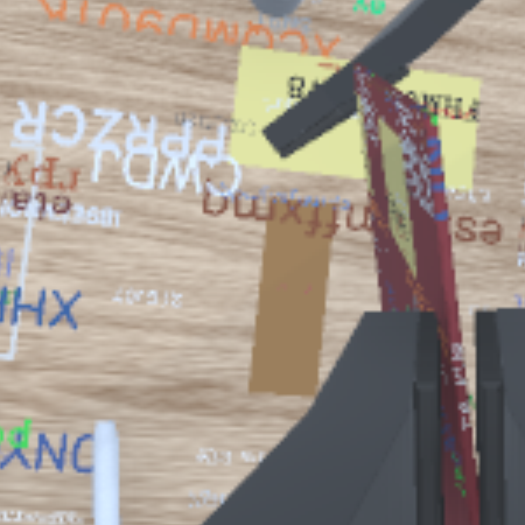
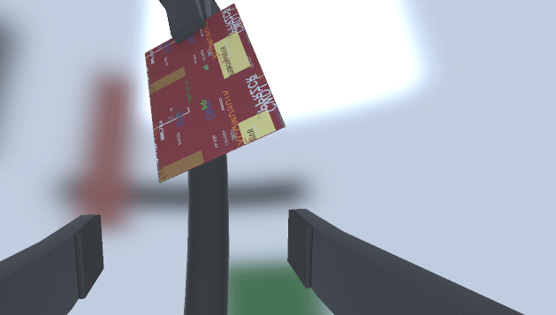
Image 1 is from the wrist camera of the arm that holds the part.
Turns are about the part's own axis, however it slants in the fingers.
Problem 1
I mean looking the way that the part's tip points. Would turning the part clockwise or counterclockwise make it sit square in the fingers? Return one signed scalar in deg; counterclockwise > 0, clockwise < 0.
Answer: -5.2
